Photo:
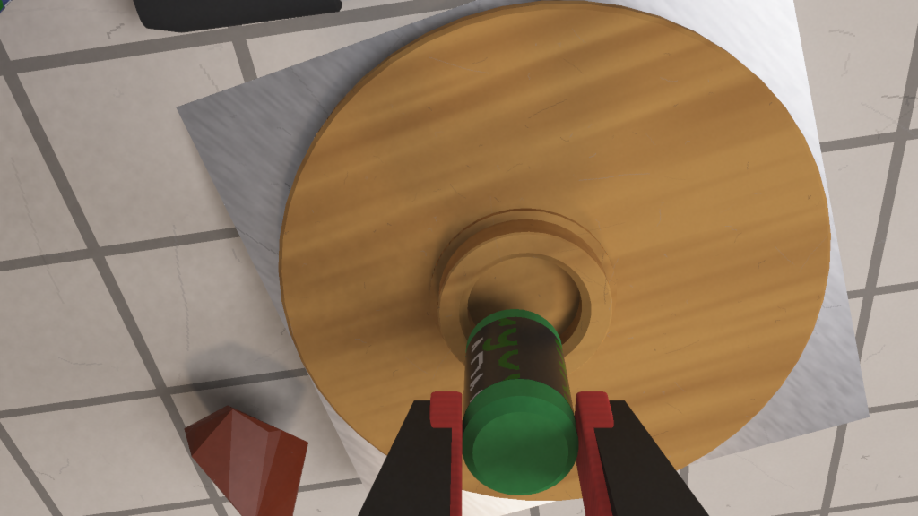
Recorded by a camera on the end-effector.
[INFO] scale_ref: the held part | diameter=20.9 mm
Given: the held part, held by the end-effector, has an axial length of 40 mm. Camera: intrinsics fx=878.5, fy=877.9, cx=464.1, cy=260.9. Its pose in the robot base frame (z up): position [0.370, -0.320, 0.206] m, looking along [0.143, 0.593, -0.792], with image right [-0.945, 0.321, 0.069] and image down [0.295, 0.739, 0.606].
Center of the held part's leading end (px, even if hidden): (513, 348)
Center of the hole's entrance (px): (525, 312)
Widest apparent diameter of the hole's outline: 116 px
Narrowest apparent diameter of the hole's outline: 101 px
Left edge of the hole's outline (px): (467, 318)
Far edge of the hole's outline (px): (529, 362)
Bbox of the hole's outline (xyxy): [467, 260, 582, 362]
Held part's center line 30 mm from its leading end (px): (518, 422)
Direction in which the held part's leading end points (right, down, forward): [0.02, -0.37, 0.93]
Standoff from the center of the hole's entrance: 2 mm
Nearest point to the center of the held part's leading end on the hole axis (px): (525, 317)
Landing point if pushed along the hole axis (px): (513, 343)
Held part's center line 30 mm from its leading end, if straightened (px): (520, 430)
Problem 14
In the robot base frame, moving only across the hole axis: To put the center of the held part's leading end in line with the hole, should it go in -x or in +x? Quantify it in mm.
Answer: -x, 5 mm
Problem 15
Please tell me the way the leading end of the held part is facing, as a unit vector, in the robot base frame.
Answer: [0.00, 0.28, -0.96]
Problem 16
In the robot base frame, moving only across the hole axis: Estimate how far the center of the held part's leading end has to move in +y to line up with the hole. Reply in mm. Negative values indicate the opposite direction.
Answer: -6
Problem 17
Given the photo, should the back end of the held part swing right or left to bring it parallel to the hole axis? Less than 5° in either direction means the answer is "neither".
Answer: neither
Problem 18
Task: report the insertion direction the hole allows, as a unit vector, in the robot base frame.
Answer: [0.00, 0.23, -0.97]
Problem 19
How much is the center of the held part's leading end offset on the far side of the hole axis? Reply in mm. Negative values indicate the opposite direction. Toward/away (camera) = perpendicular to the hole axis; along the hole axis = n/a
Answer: 7
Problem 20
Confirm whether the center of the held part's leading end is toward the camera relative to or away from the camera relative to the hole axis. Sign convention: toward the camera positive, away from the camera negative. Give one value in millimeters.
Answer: -7
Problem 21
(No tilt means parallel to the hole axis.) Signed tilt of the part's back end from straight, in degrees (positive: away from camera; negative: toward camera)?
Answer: -3°
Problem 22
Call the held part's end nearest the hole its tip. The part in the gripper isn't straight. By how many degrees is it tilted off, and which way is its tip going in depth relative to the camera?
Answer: 3°, tip away from the camera
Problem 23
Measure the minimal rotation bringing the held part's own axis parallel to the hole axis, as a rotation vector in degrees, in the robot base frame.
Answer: [-3, 0, 0]
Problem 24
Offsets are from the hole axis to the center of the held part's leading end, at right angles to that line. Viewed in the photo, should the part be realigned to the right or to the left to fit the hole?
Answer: Right
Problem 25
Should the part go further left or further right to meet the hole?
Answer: right
